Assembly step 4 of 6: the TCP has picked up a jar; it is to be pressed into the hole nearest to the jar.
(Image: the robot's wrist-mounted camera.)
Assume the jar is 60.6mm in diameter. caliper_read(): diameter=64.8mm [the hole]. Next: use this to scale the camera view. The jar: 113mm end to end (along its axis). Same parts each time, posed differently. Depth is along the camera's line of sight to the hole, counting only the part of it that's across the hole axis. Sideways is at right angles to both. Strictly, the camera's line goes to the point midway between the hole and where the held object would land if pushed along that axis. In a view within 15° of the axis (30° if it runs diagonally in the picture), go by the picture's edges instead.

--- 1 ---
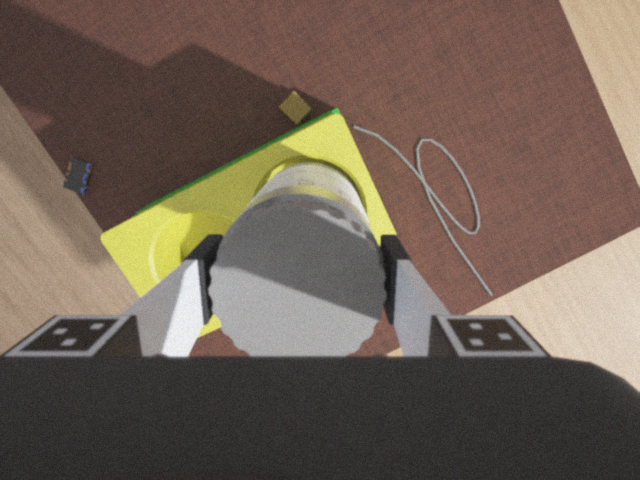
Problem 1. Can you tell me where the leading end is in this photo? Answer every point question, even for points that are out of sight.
[309, 214]
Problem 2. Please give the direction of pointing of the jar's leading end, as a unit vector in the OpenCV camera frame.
[0.00, -0.30, 0.95]

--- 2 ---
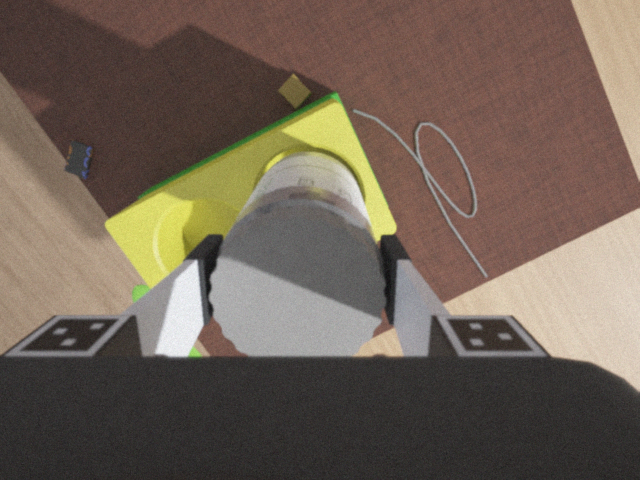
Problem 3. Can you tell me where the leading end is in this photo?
[308, 203]
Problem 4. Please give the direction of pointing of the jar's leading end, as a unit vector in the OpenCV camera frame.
[0.00, -0.37, 0.93]

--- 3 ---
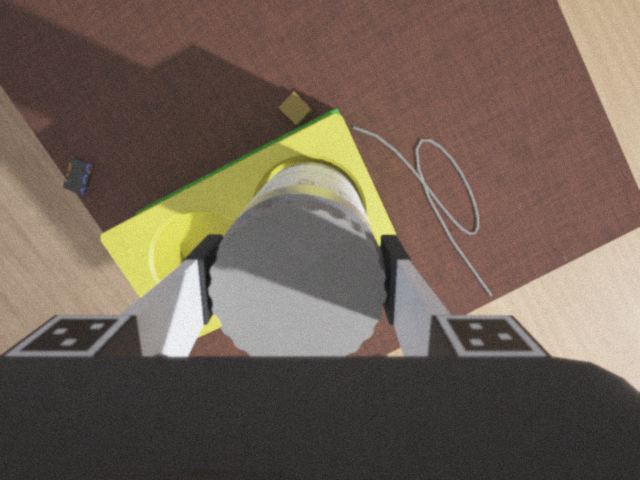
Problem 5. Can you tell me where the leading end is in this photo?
[309, 214]
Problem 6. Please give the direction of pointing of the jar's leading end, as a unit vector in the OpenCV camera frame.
[0.00, -0.30, 0.95]

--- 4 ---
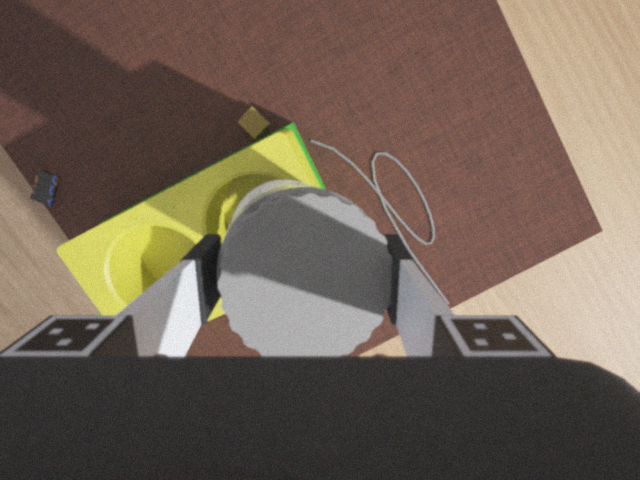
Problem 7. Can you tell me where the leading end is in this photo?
[284, 230]
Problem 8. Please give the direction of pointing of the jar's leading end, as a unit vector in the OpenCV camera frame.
[-0.17, -0.18, 0.97]

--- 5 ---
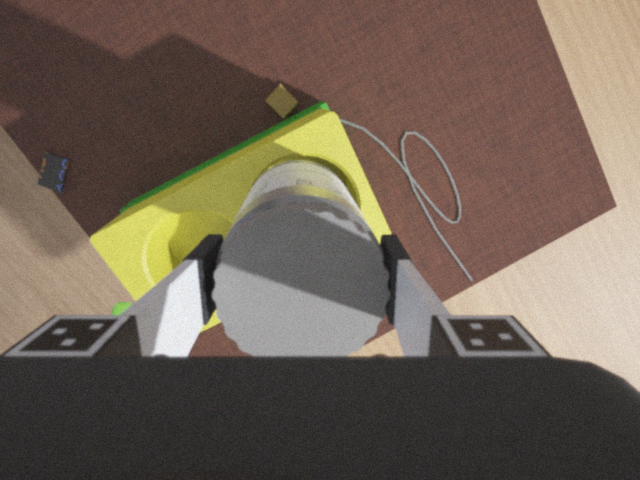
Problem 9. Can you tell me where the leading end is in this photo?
[299, 211]
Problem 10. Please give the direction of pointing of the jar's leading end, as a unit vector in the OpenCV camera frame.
[-0.07, -0.32, 0.95]

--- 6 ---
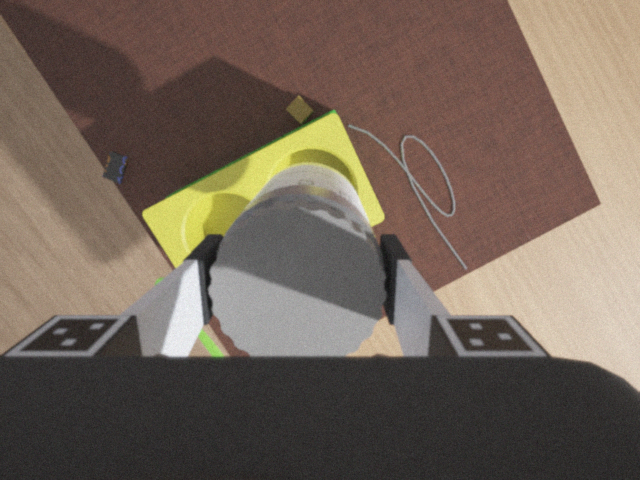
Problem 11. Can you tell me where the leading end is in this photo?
[309, 214]
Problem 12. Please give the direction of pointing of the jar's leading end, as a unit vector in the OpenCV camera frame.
[0.00, -0.30, 0.95]
